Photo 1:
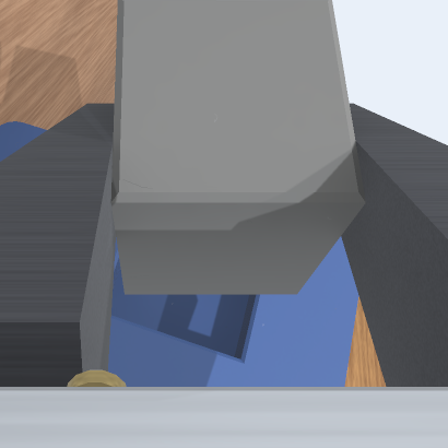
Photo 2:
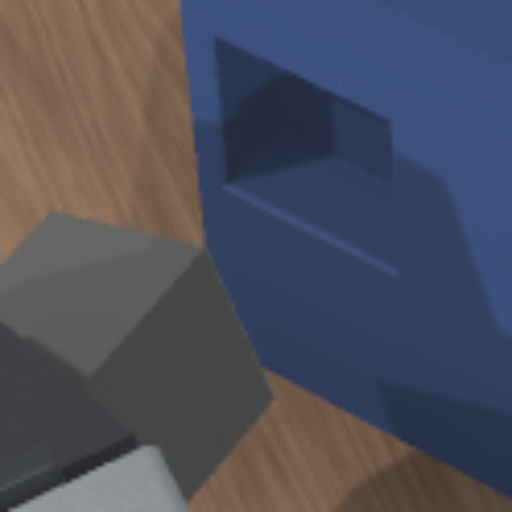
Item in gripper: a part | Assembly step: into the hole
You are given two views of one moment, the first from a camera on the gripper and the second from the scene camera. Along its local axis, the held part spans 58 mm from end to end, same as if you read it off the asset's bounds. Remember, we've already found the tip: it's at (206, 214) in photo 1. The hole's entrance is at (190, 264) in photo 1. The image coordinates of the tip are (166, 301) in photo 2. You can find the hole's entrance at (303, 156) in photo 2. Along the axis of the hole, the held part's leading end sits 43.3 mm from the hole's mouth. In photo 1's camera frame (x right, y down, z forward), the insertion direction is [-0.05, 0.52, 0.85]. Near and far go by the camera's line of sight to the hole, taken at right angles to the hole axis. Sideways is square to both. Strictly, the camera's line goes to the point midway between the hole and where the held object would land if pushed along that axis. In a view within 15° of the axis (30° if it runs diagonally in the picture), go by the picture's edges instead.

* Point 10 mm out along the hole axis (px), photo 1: (193, 253)
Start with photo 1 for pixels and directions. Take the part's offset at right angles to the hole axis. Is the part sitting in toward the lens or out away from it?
in
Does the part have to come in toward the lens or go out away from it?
out
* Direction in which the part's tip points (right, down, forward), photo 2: [0.54, -0.68, 0.50]
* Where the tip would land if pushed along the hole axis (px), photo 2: (307, 158)
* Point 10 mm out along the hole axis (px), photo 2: (271, 188)
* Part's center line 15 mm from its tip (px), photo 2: (117, 356)
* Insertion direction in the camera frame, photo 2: [0.56, -0.64, 0.52]
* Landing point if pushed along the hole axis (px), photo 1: (189, 268)
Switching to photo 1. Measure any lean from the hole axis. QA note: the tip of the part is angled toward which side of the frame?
Right
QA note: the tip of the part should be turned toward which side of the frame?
Left
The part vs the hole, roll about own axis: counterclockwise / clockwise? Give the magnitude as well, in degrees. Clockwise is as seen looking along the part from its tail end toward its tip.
18° counterclockwise
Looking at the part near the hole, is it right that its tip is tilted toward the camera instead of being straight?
No
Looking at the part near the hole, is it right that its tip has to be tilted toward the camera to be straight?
Yes
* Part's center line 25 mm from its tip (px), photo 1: (215, 171)
